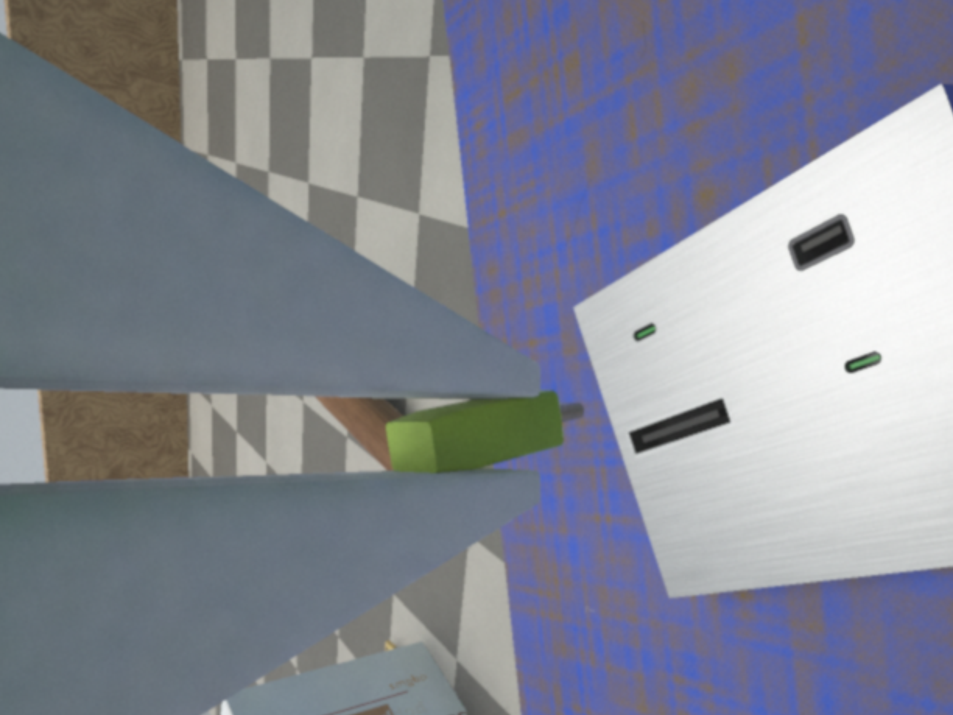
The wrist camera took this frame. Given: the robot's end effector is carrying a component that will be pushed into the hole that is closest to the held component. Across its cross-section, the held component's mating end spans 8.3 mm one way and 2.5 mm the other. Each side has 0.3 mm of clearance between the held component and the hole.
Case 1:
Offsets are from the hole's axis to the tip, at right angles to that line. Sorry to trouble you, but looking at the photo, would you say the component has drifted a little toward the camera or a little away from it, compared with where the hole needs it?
away
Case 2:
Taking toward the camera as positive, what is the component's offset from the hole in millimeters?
-2.4 mm
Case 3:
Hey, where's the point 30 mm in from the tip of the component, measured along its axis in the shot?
(412, 447)
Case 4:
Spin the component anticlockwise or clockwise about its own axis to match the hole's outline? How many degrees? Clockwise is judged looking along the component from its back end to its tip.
Anticlockwise, 15°
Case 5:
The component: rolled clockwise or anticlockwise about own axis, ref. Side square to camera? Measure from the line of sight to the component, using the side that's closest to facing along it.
Clockwise
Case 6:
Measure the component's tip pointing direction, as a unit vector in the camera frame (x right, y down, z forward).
[0.75, -0.19, 0.63]
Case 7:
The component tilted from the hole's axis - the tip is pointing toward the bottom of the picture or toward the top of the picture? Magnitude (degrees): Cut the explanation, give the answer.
0°
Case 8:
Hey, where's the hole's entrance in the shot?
(862, 362)
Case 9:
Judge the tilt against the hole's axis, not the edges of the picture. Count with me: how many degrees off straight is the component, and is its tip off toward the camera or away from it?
6 degrees, away from the camera.
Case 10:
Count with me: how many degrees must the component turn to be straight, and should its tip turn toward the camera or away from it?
6 degrees, toward the camera.
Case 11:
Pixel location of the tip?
(565, 410)
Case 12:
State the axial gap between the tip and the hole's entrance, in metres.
0.0751 m
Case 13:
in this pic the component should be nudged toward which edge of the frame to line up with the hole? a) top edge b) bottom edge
b
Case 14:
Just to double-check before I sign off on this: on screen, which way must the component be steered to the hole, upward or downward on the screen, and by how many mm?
Downward, 5.4 mm
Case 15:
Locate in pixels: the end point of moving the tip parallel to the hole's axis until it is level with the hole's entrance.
(845, 339)
